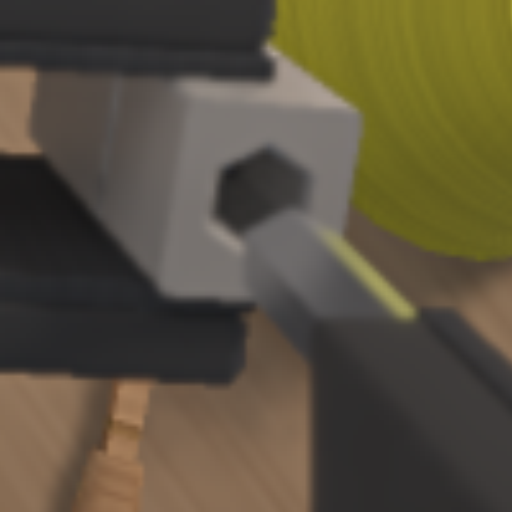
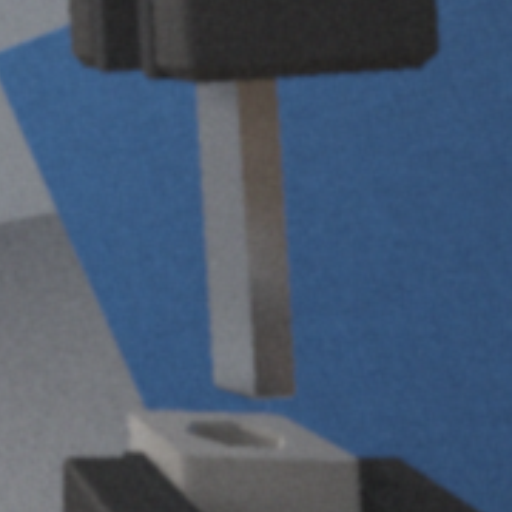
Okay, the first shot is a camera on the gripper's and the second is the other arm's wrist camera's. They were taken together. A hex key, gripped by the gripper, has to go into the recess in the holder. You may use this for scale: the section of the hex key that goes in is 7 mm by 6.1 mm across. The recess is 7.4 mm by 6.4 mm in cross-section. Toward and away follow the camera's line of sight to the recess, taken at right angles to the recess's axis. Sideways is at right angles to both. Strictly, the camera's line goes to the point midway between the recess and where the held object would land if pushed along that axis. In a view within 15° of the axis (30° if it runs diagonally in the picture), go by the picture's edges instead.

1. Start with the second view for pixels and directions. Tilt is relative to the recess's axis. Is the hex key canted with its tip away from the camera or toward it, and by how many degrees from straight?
Tip away from the camera, 9°
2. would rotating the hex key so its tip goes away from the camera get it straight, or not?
no
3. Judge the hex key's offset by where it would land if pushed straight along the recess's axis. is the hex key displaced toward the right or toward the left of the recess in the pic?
toward the right
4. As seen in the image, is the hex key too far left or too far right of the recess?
Too far right
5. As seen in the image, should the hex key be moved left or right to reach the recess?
Left
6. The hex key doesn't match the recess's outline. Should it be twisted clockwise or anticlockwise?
clockwise
